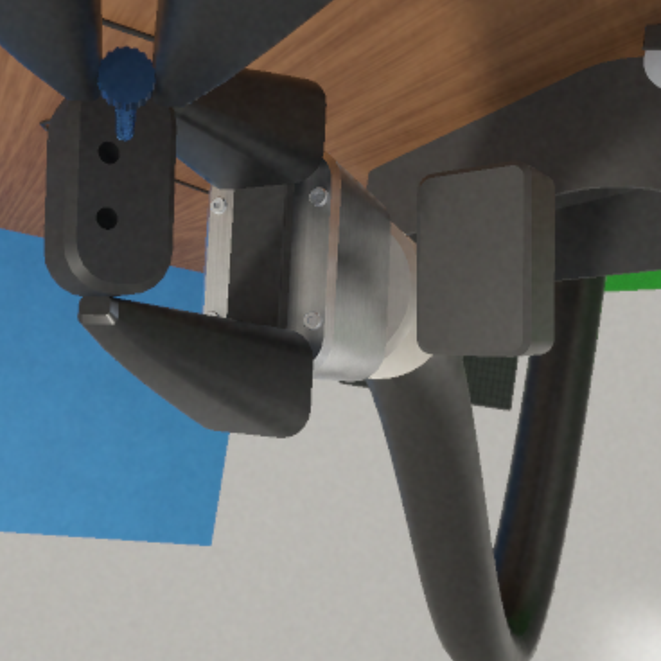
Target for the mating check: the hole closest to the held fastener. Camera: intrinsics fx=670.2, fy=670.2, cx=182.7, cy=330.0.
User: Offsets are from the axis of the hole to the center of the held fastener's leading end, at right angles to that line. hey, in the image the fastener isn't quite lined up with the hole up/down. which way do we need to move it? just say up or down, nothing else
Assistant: down
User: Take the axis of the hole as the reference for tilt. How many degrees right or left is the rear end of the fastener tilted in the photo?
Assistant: 18° left.
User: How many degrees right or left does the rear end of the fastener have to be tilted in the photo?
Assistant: 18° right.
